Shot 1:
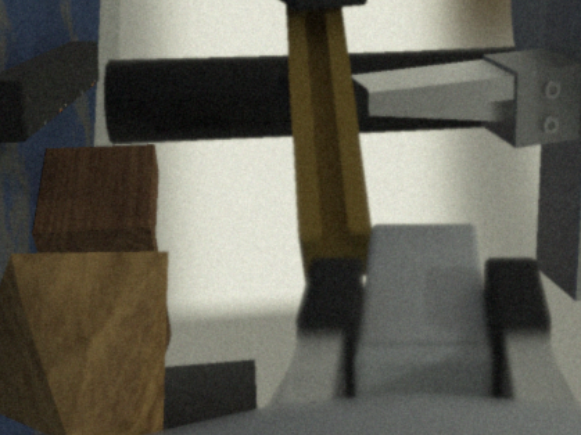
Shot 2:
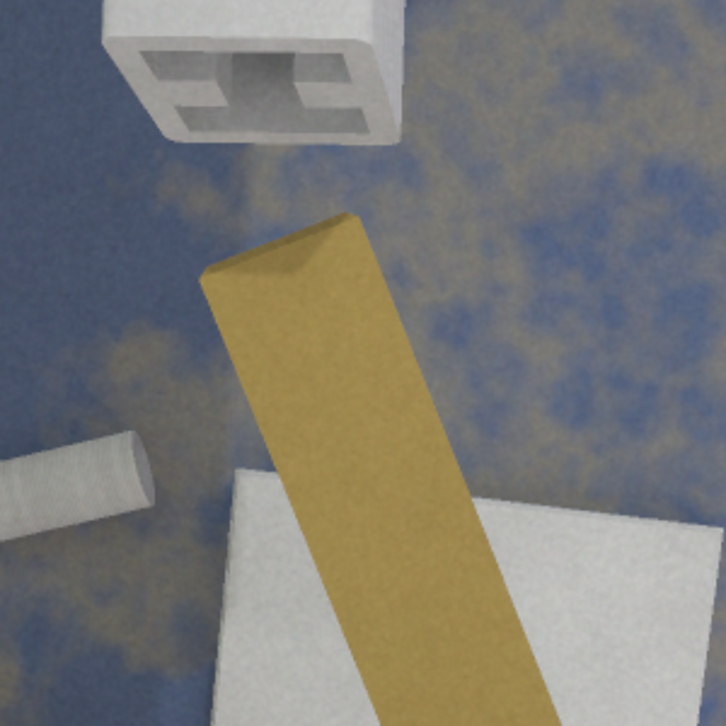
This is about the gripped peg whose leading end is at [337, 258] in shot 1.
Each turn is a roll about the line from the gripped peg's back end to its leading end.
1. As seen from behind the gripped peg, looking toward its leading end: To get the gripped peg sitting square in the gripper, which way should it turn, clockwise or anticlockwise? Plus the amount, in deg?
4 degrees anticlockwise

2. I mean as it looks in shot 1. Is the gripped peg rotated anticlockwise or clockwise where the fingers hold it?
anticlockwise

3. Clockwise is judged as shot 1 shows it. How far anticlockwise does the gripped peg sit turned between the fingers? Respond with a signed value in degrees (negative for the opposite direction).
4

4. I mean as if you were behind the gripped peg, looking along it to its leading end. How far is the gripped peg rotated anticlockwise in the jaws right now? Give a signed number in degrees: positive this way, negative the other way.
-4
